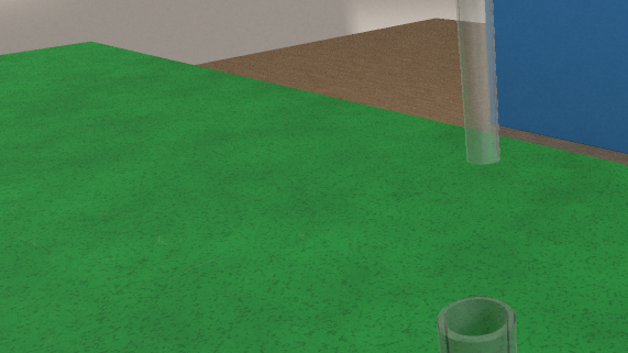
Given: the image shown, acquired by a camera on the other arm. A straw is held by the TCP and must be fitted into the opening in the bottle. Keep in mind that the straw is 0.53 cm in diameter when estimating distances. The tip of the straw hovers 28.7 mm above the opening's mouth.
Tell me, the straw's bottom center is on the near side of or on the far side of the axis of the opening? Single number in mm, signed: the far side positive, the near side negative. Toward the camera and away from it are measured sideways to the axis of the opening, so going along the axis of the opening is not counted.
2.3
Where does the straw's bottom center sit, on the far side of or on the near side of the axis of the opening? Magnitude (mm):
Far side, 2.3 mm
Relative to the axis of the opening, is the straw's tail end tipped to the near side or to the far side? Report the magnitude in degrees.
Far side, 5°
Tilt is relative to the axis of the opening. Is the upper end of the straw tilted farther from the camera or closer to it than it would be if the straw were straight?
farther
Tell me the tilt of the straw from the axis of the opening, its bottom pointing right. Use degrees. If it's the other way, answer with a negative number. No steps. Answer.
0
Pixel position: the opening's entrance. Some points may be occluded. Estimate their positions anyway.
(476, 316)
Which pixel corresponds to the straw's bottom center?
(483, 159)
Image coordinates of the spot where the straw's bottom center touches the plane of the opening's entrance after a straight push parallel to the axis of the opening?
(491, 308)
